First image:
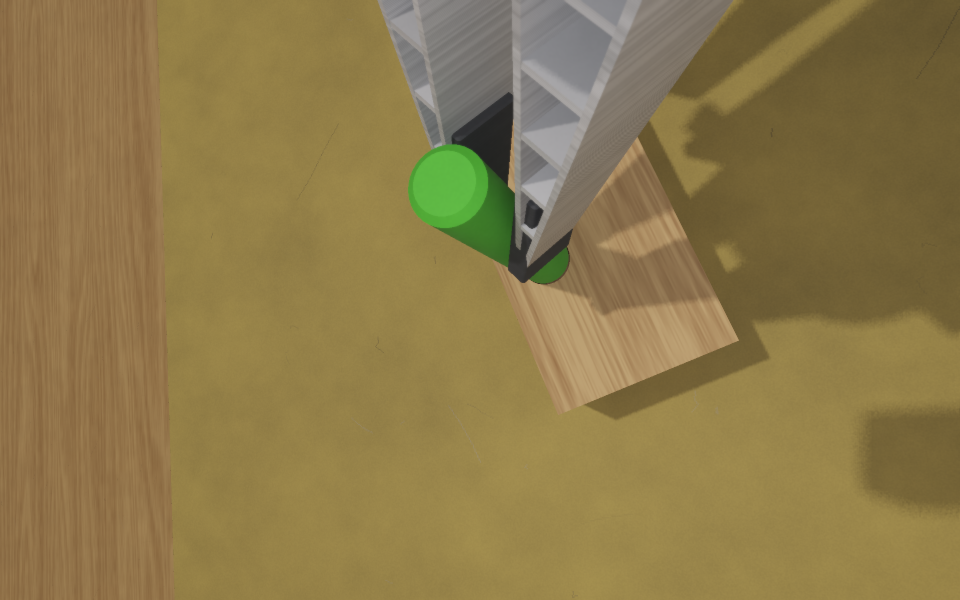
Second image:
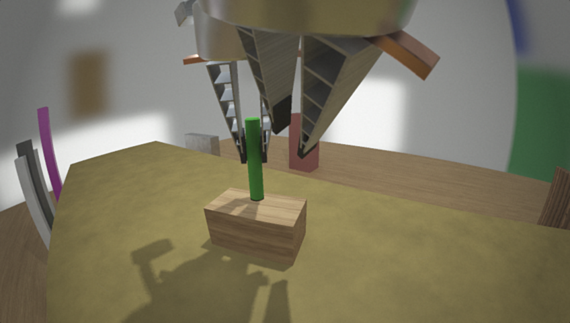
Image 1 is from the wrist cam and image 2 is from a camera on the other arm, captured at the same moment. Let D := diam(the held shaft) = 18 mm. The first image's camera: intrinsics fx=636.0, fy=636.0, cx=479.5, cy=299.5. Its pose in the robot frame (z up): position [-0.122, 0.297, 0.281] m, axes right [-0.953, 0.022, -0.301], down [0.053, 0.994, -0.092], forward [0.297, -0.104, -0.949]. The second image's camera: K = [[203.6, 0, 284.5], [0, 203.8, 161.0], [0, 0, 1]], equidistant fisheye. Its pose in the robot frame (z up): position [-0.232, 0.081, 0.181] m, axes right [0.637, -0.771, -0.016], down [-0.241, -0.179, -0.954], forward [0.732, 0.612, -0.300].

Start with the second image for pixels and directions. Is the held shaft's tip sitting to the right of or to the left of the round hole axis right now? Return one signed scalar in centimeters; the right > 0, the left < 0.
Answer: 0.0
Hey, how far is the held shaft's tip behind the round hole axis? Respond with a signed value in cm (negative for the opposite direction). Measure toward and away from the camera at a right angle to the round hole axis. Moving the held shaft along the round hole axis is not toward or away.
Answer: 0.0
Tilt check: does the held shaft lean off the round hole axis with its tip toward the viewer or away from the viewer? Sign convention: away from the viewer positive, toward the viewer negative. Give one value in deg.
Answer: 0
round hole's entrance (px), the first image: [544, 259]
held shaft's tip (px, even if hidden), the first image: [544, 259]
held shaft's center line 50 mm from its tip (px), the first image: [509, 232]
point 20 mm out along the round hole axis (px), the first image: [532, 250]
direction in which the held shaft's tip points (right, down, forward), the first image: [0.30, 0.09, 0.95]
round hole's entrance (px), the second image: [257, 198]
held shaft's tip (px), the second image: [257, 197]
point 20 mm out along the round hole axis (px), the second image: [256, 183]
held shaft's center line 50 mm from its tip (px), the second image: [254, 161]
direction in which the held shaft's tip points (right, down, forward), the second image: [0.02, 0.95, 0.30]
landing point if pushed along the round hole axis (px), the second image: [257, 198]
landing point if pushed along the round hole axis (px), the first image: [544, 259]
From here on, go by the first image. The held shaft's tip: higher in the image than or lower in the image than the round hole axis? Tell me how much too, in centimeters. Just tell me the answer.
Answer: 0.0 cm
